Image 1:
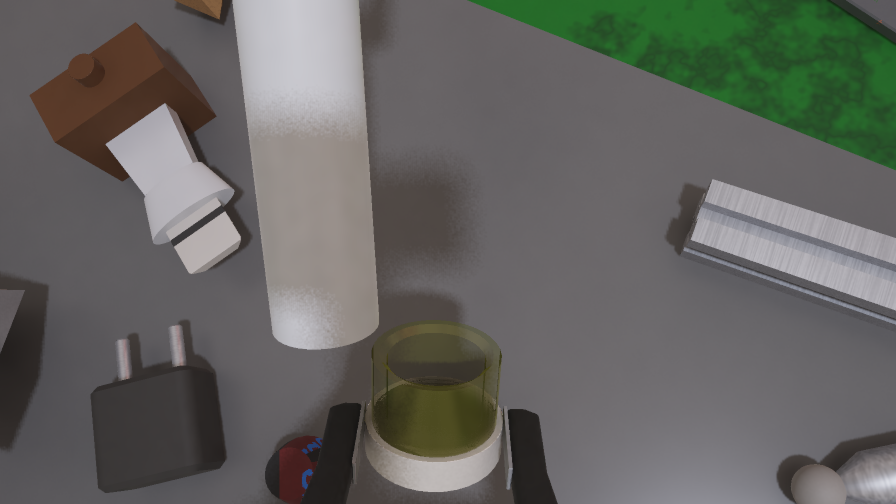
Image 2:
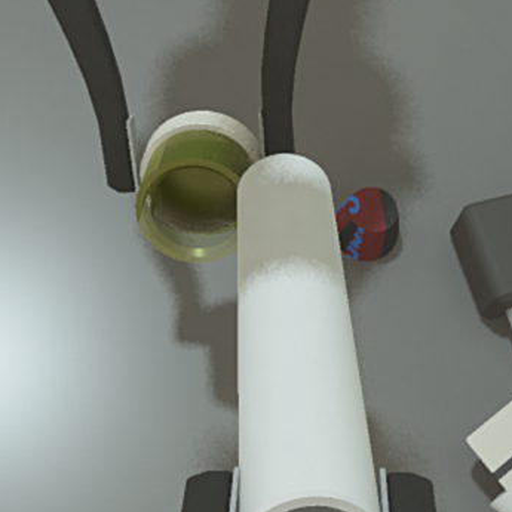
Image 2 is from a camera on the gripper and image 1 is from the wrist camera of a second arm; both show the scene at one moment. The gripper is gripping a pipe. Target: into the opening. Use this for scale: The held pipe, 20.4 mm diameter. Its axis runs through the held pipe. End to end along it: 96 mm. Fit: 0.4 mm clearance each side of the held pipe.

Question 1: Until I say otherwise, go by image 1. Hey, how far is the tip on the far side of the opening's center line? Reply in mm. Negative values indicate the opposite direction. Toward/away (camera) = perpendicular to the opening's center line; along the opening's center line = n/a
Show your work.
Image 1: tip at (326, 324), opening at (436, 352)
Image 2: tip at (284, 195), opening at (195, 212)
Let g be the gap along the axis, d the offset away from image 1's camera, and s the offset to the right in image 1
s ≈ -22.2 mm
In image 1 it looks 4.5 mm out along the axis: 0.84 g + 0.53 d + 0.05 s = 4.5
In image 2 it looks -7.7 mm out along the axis: 0.48 g + 0.81 d + 0.34 s = -7.7
Solving: g = 10.9 mm, d = -6.6 mm
Answer: -6.6
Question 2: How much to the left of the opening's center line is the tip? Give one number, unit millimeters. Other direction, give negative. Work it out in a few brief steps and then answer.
Tip at (326, 324), opening at (436, 352)
Gap along the axis ≈ 10.8 mm
Pushed straight in, it lands at (328, 371)
Its miss has a component of 108.5 px to the left
Scale that way ≈ 4.89 px/mm
Offset = 108.5 / 4.89 = 22.2 mm
Answer: 22.2
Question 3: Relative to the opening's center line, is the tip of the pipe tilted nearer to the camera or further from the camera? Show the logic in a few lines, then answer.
Tip at (326, 324)
50 mm back along its center line: (301, 57)
If it were straight, that would be at (317, 60)
The difference has a component of 4.6 px further from the camera
At about 1.14 px/mm, that's 4.6 / 1.14 = 4.0 mm
Its tail end leans asin(4.0 / 50) = 5° that way, so its tip points nearer to the camera
Answer: Nearer
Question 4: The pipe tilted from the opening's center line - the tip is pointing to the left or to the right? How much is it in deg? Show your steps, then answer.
Tip at (326, 324)
50 mm back along its center line: (301, 57)
If it were straight, that would be at (317, 60)
The difference has a component of 17.7 px to the left
At about 6.07 px/mm, that's 17.7 / 6.07 = 2.9 mm
Its tail end leans asin(2.9 / 50) = 3° that way, so its tip points to the right
Answer: Right, 3 degrees
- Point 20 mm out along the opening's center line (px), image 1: (440, 267)
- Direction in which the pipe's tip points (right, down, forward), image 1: [0.03, 0.94, 0.34]
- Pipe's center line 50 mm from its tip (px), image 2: (295, 340)
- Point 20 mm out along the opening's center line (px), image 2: (185, 255)
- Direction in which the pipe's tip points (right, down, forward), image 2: [-0.08, -0.55, 0.83]
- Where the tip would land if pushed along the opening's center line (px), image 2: (285, 173)
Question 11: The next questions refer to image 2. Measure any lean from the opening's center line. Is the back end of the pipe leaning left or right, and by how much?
Right, 5°
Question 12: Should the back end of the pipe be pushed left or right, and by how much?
Left, 5°
